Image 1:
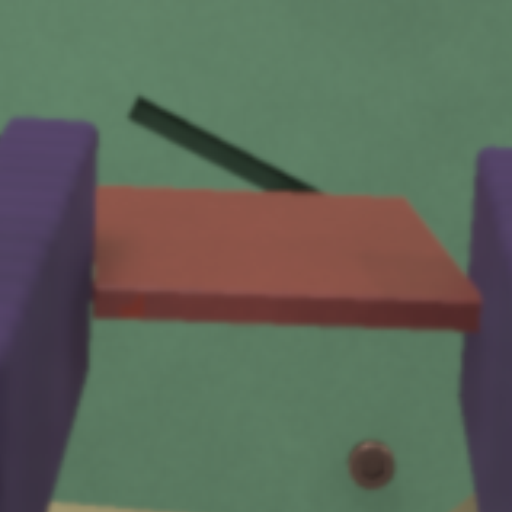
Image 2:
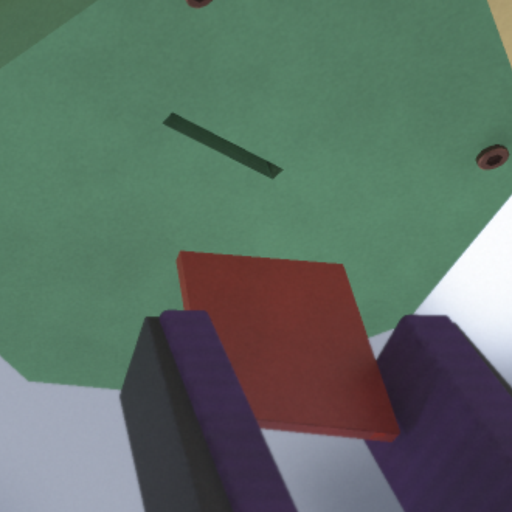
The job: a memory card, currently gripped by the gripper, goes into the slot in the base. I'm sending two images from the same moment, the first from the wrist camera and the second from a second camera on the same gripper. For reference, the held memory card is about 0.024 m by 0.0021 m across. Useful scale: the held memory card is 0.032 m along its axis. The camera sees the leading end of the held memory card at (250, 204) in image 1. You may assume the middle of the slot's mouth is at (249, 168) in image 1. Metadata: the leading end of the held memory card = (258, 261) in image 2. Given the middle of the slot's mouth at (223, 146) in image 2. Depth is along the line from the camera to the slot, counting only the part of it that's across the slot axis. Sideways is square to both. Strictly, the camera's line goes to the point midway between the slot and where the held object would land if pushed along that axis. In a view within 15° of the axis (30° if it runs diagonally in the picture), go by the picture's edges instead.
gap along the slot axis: 26.4 mm
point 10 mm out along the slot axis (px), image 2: (235, 183)
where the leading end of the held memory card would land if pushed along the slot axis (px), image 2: (225, 156)

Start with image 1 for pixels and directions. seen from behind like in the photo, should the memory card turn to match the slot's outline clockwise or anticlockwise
clockwise

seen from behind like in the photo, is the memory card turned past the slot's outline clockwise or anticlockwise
anticlockwise

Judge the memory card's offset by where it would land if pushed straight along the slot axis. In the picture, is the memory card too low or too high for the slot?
It's too high in the picture.

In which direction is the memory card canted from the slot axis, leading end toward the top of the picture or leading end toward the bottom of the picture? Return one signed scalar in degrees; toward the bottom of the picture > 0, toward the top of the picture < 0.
0
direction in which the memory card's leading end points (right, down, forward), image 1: [-0.06, -0.02, 1.00]
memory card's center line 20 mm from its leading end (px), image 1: (272, 264)
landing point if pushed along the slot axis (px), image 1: (240, 146)

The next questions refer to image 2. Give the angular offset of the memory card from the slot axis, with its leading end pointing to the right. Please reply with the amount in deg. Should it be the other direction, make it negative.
2

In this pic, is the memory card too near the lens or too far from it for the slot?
Too far

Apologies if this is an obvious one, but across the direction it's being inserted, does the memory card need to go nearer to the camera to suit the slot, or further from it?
nearer
